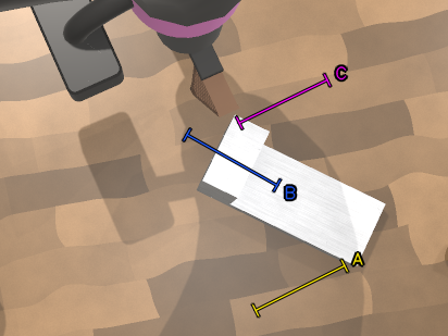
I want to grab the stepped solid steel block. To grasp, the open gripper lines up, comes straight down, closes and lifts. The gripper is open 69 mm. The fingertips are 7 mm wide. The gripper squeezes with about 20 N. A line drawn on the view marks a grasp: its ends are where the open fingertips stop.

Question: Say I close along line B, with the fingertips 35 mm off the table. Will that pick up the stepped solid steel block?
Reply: Yes
